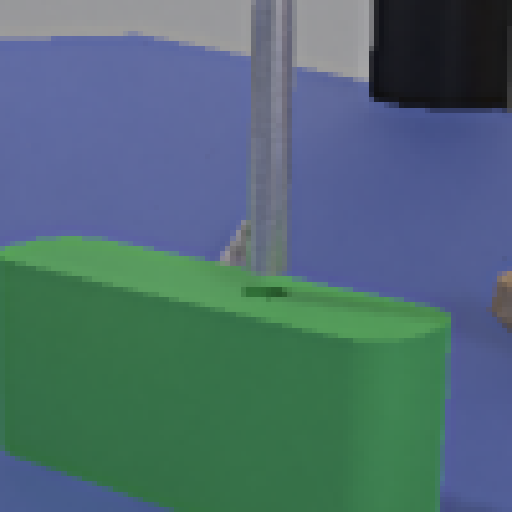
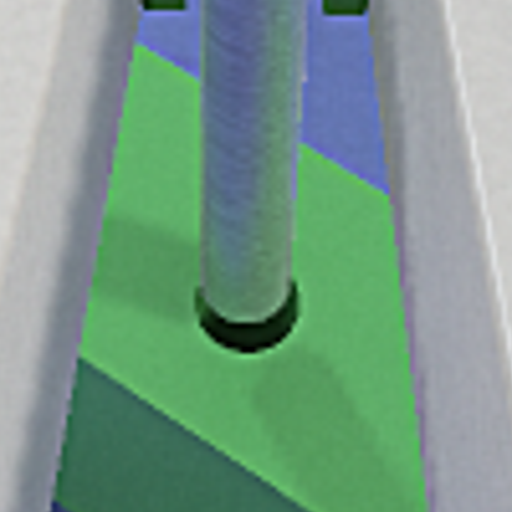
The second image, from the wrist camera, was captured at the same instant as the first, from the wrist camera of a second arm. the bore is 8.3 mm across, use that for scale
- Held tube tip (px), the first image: (267, 270)
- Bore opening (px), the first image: (265, 292)
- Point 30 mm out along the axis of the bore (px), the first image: (270, 114)
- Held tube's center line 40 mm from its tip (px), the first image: (273, 30)
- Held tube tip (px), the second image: (245, 280)
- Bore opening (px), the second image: (247, 302)
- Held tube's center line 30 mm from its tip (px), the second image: (251, 85)
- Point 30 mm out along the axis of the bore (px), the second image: (253, 113)
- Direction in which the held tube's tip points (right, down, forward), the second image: [-0.03, 0.64, 0.77]
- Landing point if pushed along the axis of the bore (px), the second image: (244, 301)
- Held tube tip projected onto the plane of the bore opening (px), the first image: (266, 292)

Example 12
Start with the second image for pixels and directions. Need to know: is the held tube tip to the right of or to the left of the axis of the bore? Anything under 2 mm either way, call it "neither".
neither

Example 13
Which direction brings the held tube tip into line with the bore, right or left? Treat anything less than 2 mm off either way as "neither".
neither
